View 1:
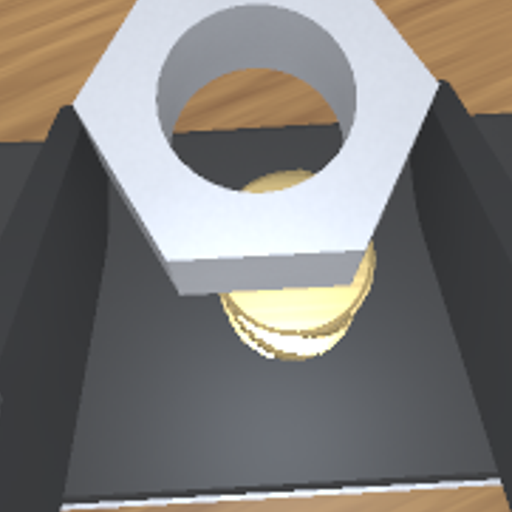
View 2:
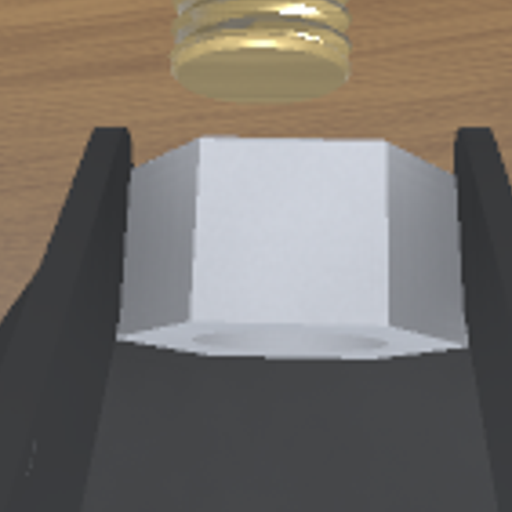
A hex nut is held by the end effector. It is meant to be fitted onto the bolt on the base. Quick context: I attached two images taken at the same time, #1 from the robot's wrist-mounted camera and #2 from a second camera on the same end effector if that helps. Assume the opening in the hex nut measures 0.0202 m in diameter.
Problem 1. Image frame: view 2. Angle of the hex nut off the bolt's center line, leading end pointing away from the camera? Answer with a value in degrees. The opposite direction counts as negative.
-3
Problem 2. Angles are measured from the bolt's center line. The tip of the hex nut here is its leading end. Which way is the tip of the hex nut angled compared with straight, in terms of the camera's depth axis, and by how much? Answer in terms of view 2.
Toward the camera, 3°
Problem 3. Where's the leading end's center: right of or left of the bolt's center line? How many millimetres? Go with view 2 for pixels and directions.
3.7 mm right
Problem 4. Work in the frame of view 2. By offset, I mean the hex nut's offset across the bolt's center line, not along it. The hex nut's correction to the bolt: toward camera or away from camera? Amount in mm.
Toward camera, 10.3 mm.
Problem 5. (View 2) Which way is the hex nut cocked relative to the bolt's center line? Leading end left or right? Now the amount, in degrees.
1 degree right
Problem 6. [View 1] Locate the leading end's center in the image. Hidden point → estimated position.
(257,148)
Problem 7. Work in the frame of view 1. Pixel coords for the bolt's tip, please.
(293,249)
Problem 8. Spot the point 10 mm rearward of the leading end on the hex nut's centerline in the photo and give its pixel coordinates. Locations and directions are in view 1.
(256,118)
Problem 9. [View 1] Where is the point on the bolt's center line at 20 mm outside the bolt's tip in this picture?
(295,213)
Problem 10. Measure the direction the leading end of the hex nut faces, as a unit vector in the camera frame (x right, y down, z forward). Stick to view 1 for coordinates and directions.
[0.01, 0.46, 0.89]
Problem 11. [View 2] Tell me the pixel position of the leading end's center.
(293,173)
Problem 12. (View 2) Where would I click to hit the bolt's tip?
(260,77)
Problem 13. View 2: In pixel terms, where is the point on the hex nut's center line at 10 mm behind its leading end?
(291,270)
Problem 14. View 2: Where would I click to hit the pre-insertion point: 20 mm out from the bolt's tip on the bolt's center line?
(257,276)
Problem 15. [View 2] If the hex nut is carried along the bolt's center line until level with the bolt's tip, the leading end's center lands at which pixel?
(293,108)
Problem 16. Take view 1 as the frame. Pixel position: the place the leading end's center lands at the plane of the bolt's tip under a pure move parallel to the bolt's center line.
(258,165)
